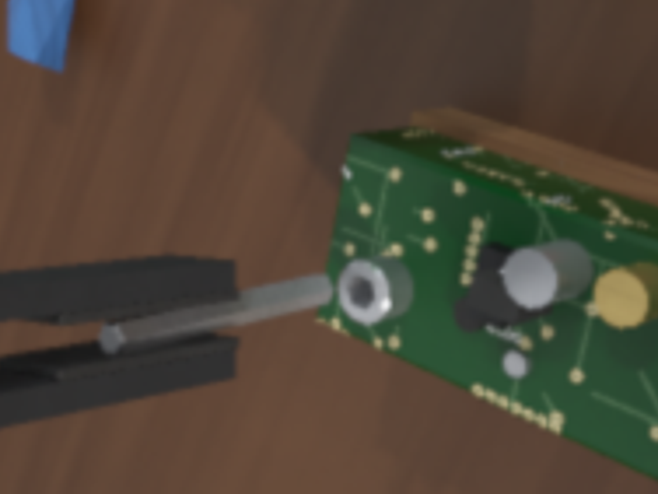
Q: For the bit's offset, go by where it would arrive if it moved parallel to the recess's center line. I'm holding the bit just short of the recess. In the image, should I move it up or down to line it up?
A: down
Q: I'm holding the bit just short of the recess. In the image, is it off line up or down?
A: up
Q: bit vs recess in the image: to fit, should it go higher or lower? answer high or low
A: low
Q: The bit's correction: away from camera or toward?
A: Toward the camera.
